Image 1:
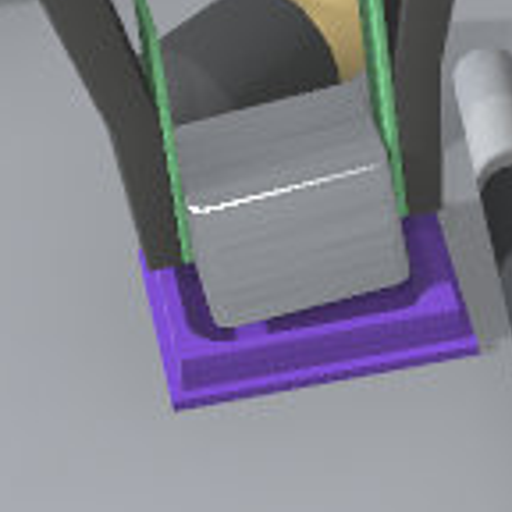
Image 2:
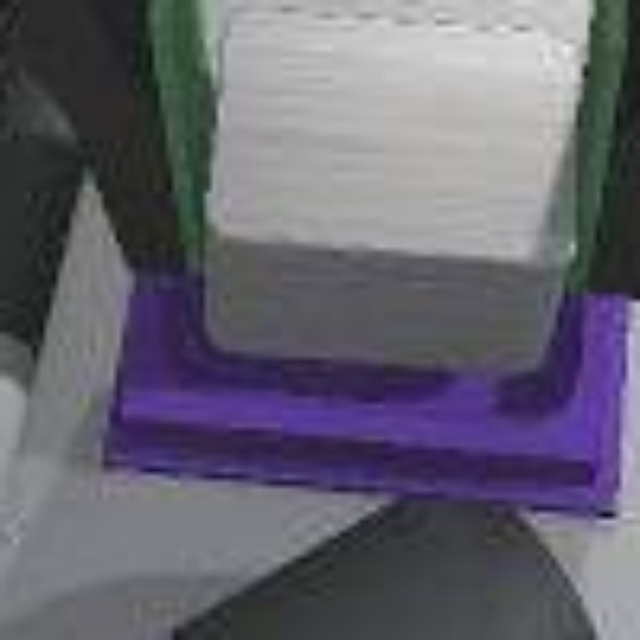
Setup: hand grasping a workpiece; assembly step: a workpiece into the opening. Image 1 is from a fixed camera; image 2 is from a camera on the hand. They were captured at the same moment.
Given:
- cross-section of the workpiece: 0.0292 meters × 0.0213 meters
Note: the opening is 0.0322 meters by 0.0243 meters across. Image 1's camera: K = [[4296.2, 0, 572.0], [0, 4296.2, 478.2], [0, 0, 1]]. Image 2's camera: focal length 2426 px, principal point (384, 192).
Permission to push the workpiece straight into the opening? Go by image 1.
No. Tilt the workpiece's top 3° to the right, pivoting on its leading end. Turn it 3° clockwise, as seen from its top. Then slide it straight in.

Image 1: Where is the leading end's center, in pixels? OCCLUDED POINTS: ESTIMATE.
(300, 263)

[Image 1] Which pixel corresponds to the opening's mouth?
(300, 266)

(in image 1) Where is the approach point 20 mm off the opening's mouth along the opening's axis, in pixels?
(285, 156)

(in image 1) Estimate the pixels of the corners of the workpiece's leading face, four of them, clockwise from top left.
(190, 246), (381, 196), (413, 281), (217, 333)

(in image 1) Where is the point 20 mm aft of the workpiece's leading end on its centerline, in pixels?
(277, 155)

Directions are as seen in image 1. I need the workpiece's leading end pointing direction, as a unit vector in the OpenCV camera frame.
[0.13, 0.74, 0.66]

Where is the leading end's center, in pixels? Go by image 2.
(381, 253)

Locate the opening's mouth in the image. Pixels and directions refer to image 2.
(380, 265)

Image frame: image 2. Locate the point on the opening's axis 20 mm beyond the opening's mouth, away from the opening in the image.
(380, 155)

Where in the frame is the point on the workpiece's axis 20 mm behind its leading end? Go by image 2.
(395, 143)

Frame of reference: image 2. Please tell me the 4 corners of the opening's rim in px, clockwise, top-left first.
(216, 128), (573, 161), (554, 411), (178, 375)

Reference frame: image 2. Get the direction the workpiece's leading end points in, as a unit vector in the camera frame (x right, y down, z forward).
[-0.06, 0.46, 0.88]

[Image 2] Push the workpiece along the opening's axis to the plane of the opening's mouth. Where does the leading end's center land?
(381, 258)

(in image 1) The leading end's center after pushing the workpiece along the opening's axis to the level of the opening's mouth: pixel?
(301, 269)

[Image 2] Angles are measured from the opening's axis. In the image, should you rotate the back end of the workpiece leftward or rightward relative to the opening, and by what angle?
Leftward, 3°

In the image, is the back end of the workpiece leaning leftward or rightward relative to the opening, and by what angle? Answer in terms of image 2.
Rightward, 3°
